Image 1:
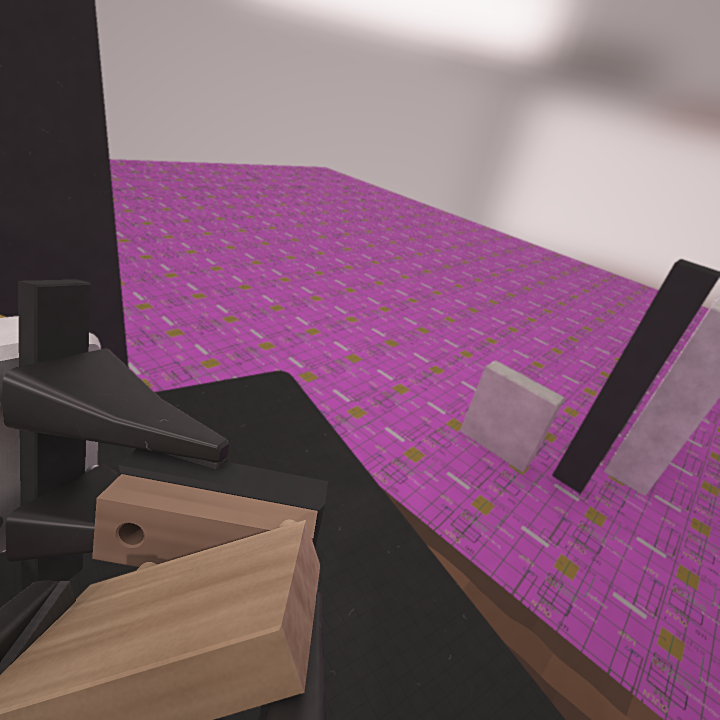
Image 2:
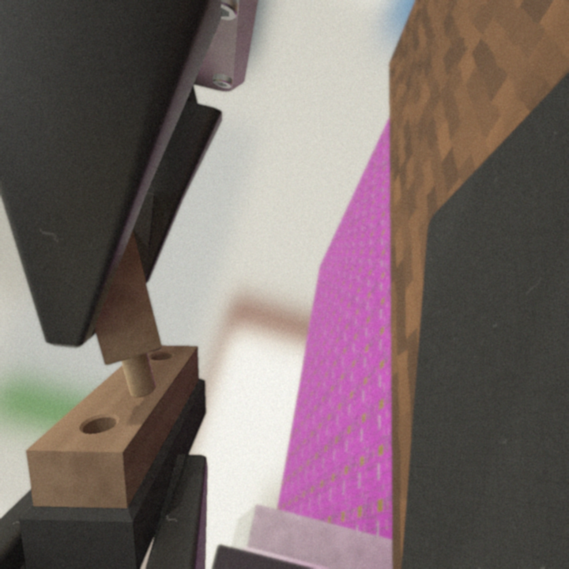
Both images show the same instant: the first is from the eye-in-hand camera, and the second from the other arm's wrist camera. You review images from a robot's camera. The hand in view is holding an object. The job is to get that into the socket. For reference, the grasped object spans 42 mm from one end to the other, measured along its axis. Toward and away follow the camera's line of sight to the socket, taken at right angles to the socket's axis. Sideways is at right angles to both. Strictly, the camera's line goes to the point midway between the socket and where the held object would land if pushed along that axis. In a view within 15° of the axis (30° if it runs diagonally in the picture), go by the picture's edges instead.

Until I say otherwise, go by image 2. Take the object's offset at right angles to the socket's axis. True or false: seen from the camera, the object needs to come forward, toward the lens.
True

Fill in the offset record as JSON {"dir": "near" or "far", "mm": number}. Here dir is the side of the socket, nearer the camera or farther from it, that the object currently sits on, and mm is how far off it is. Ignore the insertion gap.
{"dir": "far", "mm": 4.8}

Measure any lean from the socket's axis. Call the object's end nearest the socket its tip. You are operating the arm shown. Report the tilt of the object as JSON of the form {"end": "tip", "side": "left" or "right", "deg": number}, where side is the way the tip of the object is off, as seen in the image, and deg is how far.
{"end": "tip", "side": "right", "deg": 10}

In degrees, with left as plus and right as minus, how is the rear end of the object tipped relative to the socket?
+10°

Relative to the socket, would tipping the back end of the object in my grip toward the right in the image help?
Yes

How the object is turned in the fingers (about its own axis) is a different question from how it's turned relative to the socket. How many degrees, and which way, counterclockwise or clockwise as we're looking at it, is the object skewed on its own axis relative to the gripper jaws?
19 degrees counterclockwise

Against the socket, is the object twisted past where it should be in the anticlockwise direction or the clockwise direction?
anticlockwise
